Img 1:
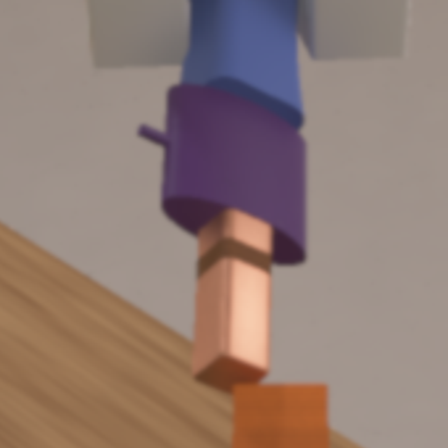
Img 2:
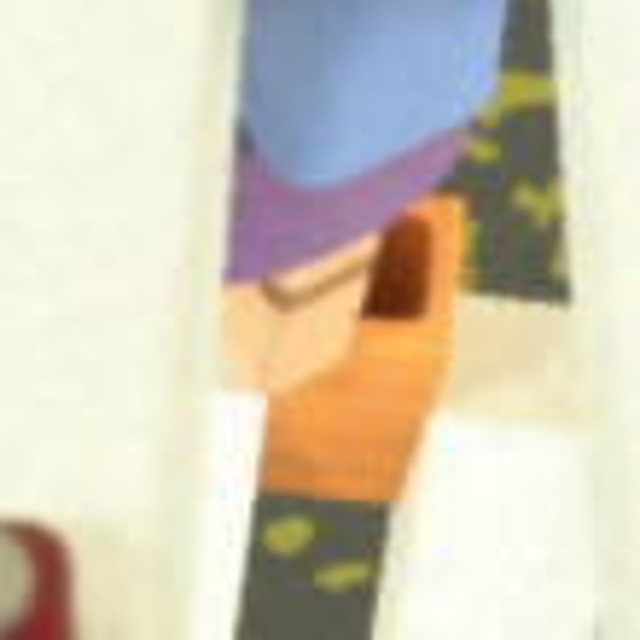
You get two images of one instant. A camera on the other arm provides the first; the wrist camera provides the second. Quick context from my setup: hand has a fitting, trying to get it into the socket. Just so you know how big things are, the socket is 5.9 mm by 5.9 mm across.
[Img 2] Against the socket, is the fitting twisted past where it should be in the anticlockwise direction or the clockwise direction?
anticlockwise

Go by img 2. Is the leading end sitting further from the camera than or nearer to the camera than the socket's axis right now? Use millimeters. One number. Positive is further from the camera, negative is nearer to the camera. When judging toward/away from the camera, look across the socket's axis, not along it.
-5.0

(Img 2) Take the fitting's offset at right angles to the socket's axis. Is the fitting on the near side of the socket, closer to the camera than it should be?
Yes

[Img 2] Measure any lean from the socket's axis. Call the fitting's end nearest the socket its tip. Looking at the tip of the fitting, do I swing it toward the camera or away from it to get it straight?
Away

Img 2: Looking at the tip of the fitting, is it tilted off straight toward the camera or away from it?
Toward

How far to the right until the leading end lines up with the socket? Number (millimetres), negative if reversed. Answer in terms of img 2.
3.7

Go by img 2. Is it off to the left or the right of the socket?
left
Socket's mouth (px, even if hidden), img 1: [280, 403]
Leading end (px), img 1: [230, 376]
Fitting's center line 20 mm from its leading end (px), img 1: [236, 197]
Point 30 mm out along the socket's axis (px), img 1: [280, 136]
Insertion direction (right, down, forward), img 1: [0.00, 0.89, -0.45]
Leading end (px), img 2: [277, 334]
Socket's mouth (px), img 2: [373, 264]
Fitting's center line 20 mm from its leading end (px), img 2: [321, 153]
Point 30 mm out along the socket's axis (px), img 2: [447, 3]
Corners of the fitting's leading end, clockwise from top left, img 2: [199, 312], [296, 263], [354, 355], [256, 406]
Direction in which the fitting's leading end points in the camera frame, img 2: [-0.11, 0.54, 0.84]
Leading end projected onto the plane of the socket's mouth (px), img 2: [276, 337]
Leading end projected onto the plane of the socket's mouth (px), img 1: [230, 380]
